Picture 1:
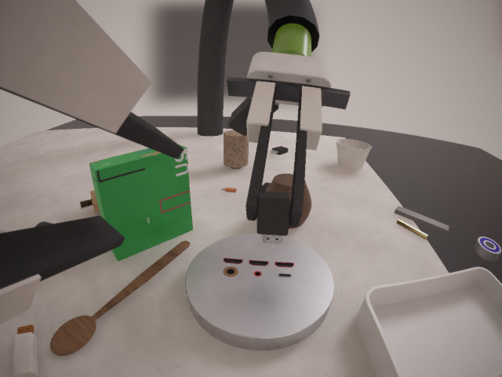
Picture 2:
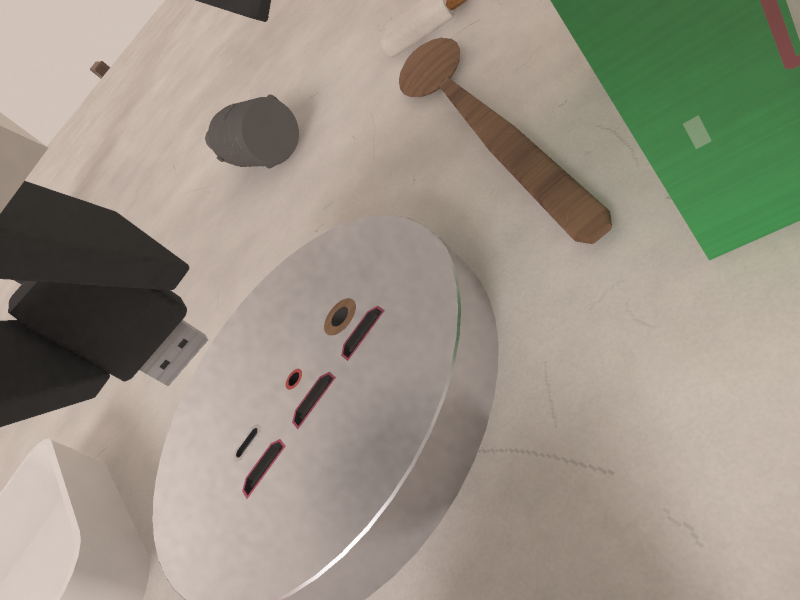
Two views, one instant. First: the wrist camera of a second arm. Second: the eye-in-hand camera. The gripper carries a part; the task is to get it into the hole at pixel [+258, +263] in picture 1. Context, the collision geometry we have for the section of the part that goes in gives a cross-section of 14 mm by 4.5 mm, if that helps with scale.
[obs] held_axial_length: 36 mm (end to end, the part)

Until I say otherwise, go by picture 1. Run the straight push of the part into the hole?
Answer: No. Tilt the part's back end 2.3° to the right, pivoting on its leading end. Twist it 3.8° anticlockwise, as seen from its back end. Shift the part 0.87 cm to the left and 0.93 cm away from the viewer. Then guide it straight in.
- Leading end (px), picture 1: (272, 242)
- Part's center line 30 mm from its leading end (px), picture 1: (273, 203)
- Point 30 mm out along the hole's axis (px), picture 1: (260, 231)
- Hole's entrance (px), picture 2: (312, 398)
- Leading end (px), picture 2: (187, 359)
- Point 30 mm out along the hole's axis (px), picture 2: (214, 339)
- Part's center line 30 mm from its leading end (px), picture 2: (69, 286)
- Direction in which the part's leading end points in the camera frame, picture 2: [0.60, 0.54, 0.59]
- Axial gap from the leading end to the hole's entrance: 2.84 cm
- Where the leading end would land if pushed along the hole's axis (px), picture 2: (277, 410)
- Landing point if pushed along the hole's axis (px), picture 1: (269, 271)

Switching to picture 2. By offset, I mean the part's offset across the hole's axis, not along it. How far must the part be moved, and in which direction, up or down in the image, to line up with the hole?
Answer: 6.8 mm up

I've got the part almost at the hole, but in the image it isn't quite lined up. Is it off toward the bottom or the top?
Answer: bottom

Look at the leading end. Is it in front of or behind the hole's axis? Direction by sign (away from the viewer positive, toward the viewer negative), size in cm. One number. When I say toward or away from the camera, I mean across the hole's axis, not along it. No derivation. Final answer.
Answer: +1.08

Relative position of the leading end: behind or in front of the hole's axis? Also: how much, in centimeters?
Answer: Behind, 1.08 cm
